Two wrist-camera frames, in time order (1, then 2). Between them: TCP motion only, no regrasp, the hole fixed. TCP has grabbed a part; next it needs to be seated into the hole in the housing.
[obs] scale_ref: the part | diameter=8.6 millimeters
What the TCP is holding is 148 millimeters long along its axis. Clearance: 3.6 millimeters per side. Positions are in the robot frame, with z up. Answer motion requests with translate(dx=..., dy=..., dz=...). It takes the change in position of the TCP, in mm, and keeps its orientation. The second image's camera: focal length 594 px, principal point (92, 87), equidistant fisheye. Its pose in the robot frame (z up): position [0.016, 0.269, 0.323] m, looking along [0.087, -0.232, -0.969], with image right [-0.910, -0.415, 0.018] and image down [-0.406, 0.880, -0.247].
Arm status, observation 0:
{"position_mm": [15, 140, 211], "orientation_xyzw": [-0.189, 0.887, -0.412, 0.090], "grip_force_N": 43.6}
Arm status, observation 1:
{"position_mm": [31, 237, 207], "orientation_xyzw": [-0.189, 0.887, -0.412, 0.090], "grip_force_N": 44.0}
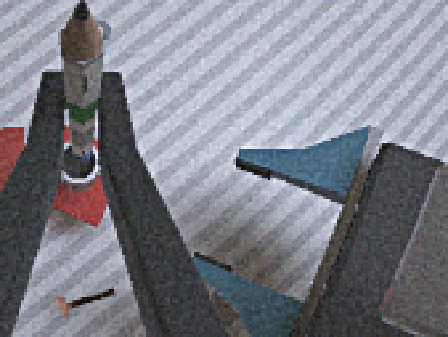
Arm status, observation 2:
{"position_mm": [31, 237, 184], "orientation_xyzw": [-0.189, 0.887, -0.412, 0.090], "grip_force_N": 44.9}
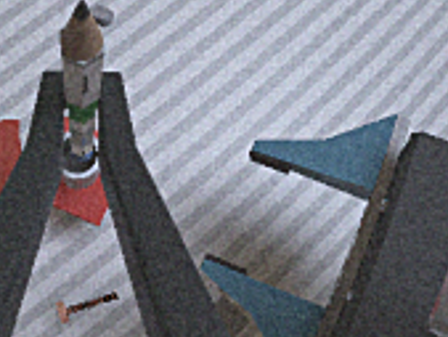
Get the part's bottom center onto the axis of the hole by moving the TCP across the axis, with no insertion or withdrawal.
translate(dx=1, dy=1, dz=0)
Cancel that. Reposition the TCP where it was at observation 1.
translate(dx=0, dy=0, dz=23)
